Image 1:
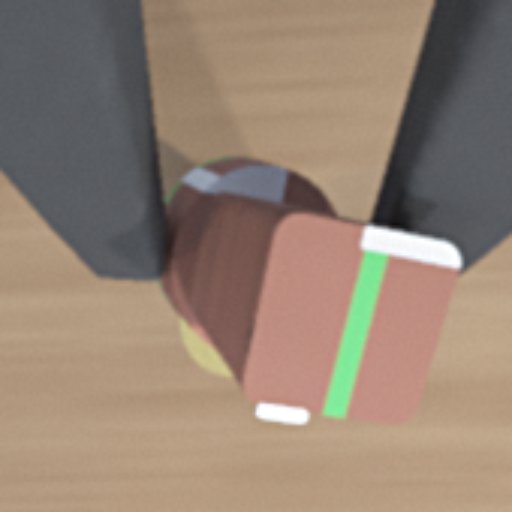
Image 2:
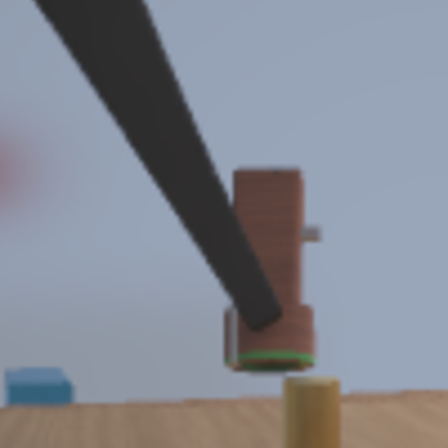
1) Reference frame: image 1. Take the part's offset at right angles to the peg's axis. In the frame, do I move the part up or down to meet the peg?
down
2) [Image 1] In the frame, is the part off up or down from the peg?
up
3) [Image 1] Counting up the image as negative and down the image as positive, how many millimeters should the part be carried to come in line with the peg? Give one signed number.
+8.4 mm
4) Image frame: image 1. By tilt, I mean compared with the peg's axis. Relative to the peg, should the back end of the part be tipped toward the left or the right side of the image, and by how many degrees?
Toward the left side, 16 degrees
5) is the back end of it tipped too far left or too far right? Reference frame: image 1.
right
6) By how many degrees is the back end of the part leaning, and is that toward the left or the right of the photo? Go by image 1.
16°, toward the right.
